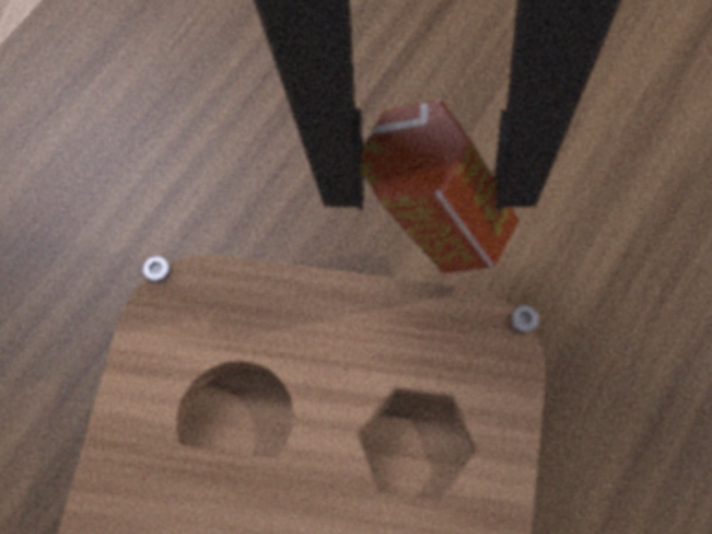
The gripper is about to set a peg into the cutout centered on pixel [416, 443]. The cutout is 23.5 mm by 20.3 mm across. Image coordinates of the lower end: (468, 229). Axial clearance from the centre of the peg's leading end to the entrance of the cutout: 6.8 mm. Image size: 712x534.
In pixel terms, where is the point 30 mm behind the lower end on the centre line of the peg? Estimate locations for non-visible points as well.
(421, 164)

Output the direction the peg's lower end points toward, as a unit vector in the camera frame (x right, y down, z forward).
[0.30, 0.39, 0.87]

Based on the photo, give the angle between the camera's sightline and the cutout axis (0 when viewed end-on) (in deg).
9.3 deg

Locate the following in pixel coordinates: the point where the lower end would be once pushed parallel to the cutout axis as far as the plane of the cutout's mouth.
(467, 241)

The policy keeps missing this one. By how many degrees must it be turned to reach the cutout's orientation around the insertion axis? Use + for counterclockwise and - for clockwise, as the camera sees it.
-8.5°

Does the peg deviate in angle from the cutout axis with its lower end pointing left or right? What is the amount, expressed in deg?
Right, 19.4 deg

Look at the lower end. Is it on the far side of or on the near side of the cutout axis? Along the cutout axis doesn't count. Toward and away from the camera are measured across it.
Far side

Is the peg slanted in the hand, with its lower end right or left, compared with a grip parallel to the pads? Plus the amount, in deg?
Right, 19.9 deg
